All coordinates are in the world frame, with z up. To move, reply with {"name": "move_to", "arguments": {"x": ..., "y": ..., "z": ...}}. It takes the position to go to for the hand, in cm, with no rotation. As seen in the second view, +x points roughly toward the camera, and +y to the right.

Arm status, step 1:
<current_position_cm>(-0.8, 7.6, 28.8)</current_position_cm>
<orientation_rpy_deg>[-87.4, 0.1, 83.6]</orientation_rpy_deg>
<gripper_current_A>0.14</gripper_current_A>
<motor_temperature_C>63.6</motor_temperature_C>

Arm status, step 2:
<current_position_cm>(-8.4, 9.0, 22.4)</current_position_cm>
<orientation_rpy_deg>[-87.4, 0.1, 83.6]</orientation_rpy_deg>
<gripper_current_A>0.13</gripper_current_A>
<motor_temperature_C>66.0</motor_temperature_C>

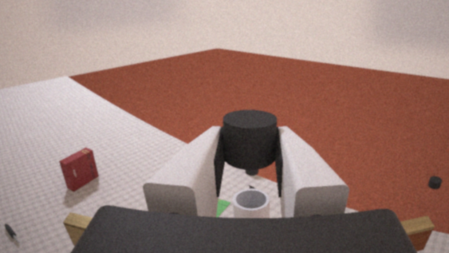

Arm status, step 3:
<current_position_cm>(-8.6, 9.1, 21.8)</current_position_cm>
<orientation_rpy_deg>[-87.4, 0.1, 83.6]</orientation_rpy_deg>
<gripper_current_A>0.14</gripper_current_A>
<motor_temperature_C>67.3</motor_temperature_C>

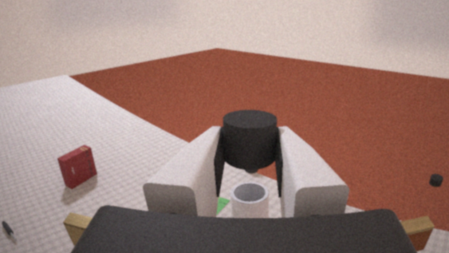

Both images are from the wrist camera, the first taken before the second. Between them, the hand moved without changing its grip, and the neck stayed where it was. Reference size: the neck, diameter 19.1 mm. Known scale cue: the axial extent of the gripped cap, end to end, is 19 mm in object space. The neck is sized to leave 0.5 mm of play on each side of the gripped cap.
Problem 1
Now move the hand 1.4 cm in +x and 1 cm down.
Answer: {"name": "move_to", "arguments": {"x": -7.2, "y": 9.1, "z": 20.8}}
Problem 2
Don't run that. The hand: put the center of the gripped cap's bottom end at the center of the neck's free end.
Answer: {"name": "move_to", "arguments": {"x": -9.3, "y": 9.1, "z": 19.4}}
